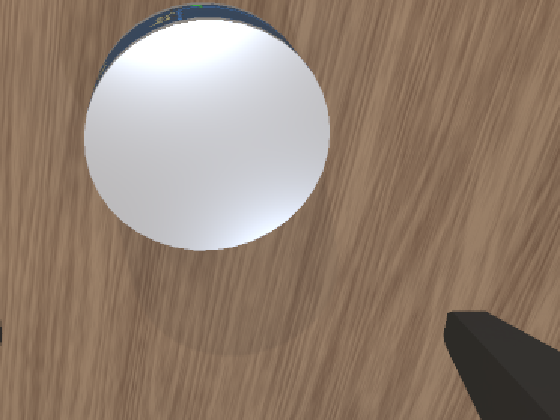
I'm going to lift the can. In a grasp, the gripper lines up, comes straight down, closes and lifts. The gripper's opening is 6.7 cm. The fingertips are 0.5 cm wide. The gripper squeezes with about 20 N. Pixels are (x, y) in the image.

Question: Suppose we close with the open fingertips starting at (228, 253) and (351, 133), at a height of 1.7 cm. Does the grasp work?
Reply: No
